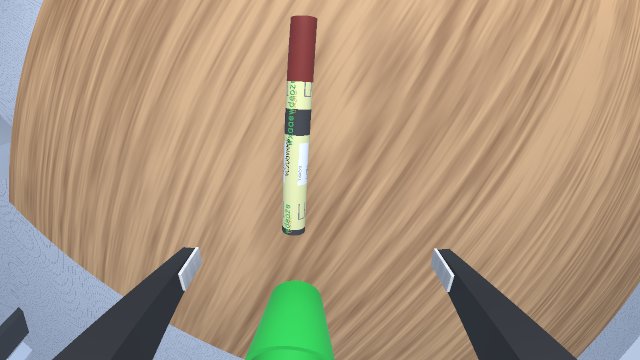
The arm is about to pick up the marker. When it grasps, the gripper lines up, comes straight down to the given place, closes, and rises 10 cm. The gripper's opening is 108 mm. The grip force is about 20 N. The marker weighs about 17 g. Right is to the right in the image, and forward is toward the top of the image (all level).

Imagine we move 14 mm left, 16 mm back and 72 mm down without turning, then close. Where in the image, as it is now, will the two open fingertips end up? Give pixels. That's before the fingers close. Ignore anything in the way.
(221, 218) and (374, 220)

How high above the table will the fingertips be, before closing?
8 mm

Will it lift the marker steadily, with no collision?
Yes.

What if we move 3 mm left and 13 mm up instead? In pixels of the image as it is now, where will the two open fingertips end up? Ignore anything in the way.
(184, 269) and (434, 272)

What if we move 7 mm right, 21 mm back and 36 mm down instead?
(238, 252) and (417, 252)
